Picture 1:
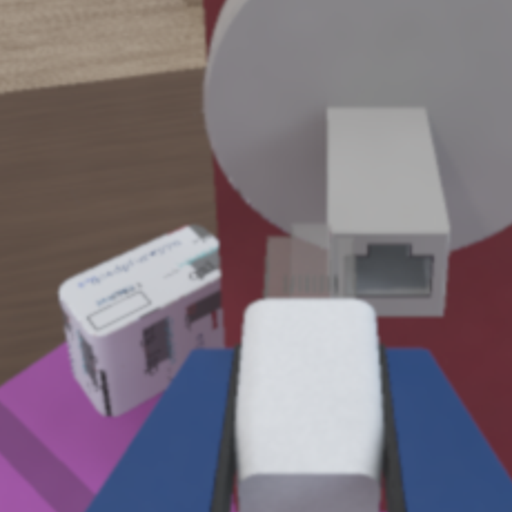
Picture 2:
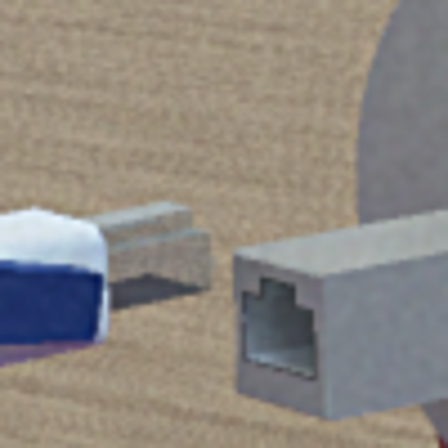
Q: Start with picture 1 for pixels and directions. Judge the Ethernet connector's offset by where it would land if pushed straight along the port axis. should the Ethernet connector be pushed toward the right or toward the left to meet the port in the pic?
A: toward the right
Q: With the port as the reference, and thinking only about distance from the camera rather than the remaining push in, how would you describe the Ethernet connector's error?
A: Closer to the camera than the target
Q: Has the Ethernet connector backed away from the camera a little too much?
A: No
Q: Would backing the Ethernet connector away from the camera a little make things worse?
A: No
